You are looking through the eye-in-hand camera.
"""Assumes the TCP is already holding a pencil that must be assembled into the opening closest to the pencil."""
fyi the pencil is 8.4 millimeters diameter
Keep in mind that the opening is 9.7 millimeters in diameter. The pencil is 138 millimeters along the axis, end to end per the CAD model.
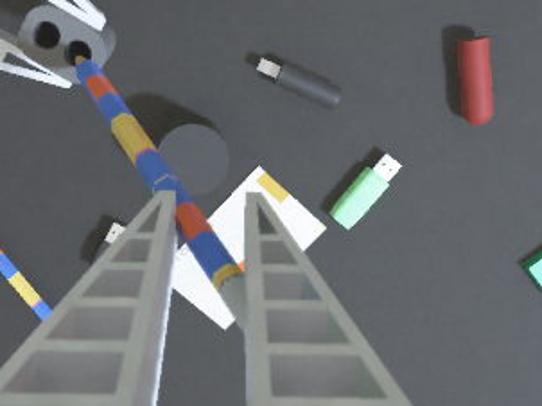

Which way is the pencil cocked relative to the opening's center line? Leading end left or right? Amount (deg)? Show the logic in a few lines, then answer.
Leading end at [76, 55]
50 mm back along its center line: [125, 127]
If it were straight, that would be at [56, 70]
The difference has a component of 62.2 px right
At about 3.26 px/mm, that's 62.2 / 3.26 = 19.1 mm
Its rear end leans asin(19.1 / 50) = 22° that way, so its leading end points left
Final answer: 22° left

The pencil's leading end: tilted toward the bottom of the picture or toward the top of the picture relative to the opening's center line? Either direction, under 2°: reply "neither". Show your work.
Leading end at [76, 55]
50 mm back along its center line: [125, 127]
If it were straight, that would be at [56, 70]
The difference has a component of 61.7 px toward the bottom of the picture
At about 3.24 px/mm, that's 61.7 / 3.24 = 19.0 mm
Its rear end leans asin(19.0 / 50) = 22° that way, so its leading end points toward the top of the picture
Final answer: Up

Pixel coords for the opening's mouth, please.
[77, 53]

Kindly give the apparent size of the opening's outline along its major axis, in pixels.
28

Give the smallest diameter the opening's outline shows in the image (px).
26

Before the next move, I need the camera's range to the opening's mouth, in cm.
26.4 cm

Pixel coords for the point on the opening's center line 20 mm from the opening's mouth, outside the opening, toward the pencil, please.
[70, 59]

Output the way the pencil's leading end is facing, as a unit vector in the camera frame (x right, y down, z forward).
[-0.46, -0.62, 0.64]

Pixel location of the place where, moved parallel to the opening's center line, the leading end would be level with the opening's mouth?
[76, 54]

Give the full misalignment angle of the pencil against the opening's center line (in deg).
33
